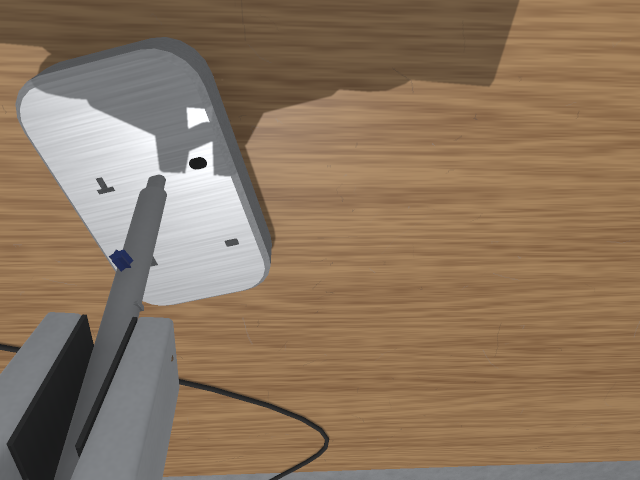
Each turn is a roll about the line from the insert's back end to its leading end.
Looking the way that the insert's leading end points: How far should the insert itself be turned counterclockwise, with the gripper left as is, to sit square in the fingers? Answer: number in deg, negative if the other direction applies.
-20
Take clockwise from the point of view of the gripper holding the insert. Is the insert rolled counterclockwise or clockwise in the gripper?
Counterclockwise
